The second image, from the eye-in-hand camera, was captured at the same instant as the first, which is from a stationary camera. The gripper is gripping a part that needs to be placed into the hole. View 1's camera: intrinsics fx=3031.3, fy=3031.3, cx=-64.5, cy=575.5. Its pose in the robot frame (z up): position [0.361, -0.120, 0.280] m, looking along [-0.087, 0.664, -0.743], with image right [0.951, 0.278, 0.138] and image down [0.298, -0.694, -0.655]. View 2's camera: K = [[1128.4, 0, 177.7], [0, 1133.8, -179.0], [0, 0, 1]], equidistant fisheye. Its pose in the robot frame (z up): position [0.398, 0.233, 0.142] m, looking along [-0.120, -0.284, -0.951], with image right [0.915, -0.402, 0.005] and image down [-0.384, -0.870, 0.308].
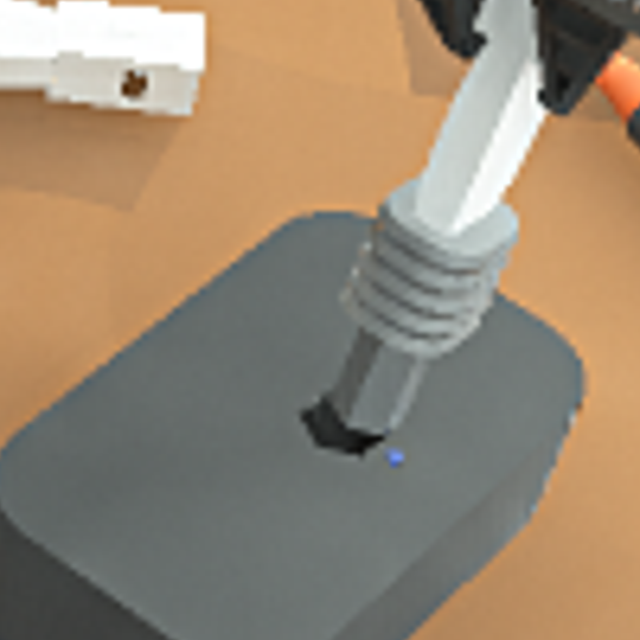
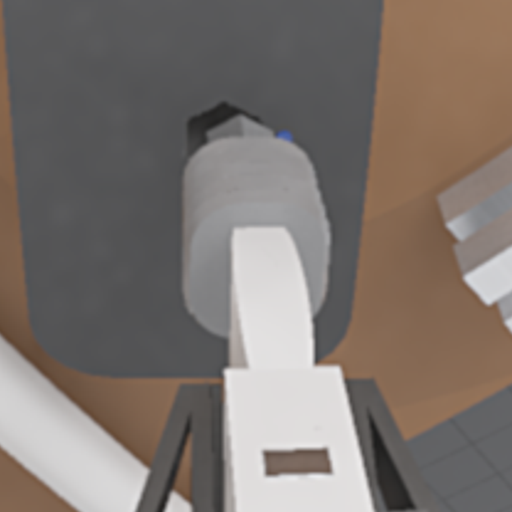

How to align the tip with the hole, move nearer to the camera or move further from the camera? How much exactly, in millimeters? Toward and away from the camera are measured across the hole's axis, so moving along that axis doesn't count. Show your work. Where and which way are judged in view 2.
View 2: tip at [239, 147], hole at [223, 138]
View 1: tip at [364, 412], hole at [343, 424]
Let g be the gap along the axis, d the offset away from view 2's camera, and s the offset to the right in view 2
s ≈ 2.0 mm
In view 2 it looks 1.3 mm out along the axis: 0.56 g + 0.83 d - 0.01 s = 1.3
In view 1 it looks 2.1 mm out along the axis: 0.73 g - 0.66 d - 0.2 s = 2.1
Solving: g = 3.0 mm, d = -0.4 mm
Answer: Further, 0.4 mm
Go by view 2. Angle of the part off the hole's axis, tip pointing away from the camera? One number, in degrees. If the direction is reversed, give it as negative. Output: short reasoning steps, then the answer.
If it were straight, the part would be seen about 35° from end-on
It's seen about 25° from end-on
Its rear end leans 35 - 25 = 10° nearer to the camera, so its tip points further from the camera
Answer: 10
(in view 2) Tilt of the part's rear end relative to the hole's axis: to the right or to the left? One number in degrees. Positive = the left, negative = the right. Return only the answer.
-1
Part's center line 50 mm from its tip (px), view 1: [514, 72]
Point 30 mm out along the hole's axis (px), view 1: [405, 245]
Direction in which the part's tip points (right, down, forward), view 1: [-0.25, 0.73, 0.64]
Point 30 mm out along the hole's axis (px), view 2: [234, 295]
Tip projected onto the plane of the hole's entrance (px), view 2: [238, 134]
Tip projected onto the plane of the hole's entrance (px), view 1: [359, 429]
